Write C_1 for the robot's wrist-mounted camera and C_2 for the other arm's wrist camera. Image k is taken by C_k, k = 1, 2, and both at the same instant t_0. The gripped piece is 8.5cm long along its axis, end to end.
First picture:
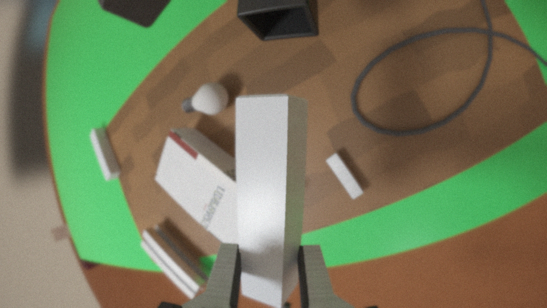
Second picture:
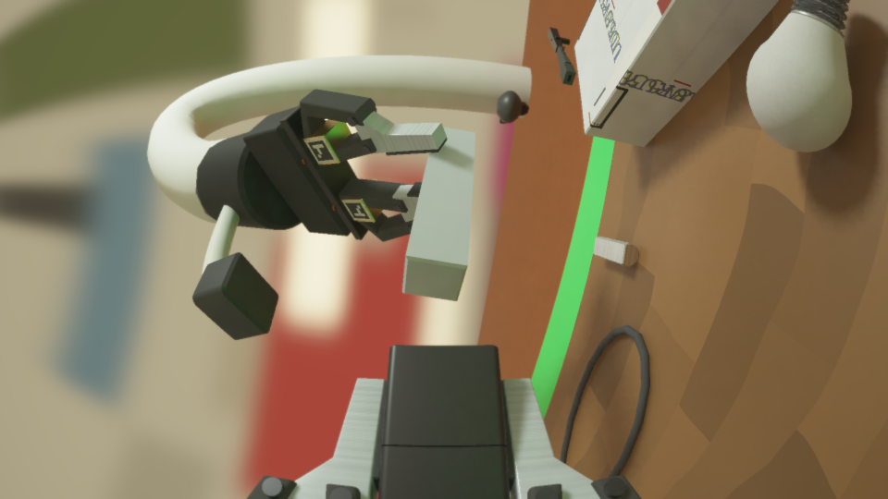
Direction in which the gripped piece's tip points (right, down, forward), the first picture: [0.02, -0.99, -0.16]
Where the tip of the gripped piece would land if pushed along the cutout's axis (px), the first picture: [275, 21]

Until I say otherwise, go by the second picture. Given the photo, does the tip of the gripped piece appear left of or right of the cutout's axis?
Left

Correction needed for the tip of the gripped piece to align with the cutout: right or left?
Right

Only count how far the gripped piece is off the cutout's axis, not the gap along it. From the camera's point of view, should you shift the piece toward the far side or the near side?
The far side

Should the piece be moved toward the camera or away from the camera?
away from the camera
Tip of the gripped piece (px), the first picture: [273, 96]
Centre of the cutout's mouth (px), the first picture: [280, 25]
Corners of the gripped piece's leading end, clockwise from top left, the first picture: [239, 95], [286, 93], [305, 98], [264, 99]
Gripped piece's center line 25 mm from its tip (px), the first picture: [272, 165]

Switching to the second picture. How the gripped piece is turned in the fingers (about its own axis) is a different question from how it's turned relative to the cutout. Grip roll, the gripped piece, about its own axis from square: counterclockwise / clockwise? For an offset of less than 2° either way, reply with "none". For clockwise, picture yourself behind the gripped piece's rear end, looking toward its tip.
Counterclockwise
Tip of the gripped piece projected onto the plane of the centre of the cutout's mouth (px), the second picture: [430, 367]

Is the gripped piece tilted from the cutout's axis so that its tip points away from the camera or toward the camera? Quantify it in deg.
Away, 2°

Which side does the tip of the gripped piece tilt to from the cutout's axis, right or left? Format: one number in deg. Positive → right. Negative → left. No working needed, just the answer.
-5
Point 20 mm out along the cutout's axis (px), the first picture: [280, 71]

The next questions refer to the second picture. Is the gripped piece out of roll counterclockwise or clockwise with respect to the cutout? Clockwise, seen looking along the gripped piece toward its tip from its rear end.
Counterclockwise
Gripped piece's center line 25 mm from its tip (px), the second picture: [440, 228]
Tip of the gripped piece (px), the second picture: [432, 281]
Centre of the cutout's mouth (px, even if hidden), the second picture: [444, 368]
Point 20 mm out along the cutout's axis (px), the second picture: [444, 310]
